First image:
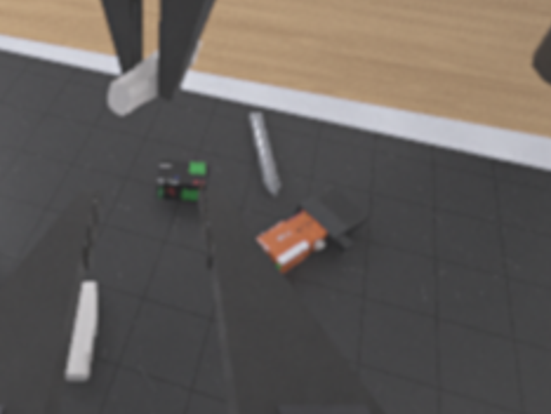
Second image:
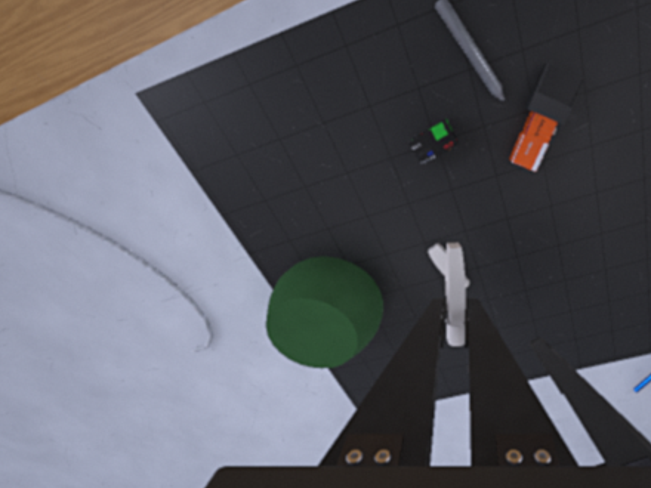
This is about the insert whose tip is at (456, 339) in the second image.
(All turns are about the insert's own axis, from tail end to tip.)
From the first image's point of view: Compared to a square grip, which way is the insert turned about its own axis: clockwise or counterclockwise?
Clockwise
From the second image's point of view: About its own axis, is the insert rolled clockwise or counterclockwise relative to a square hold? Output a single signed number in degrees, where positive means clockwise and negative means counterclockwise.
-9
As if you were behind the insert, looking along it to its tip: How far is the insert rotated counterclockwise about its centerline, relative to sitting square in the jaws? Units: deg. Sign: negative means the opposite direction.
+9
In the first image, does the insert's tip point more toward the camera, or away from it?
Toward
